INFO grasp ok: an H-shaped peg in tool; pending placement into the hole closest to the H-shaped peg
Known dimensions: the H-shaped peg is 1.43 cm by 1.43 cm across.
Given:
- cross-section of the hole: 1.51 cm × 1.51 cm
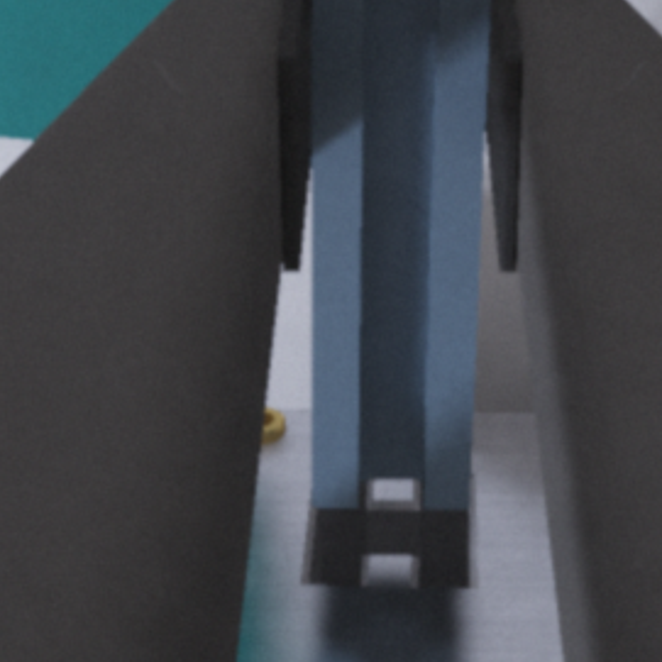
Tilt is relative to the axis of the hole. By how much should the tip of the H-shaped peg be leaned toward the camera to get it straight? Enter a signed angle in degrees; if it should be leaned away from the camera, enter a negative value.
-2°
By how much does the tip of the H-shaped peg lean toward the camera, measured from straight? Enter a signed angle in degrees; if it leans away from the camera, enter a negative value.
2°
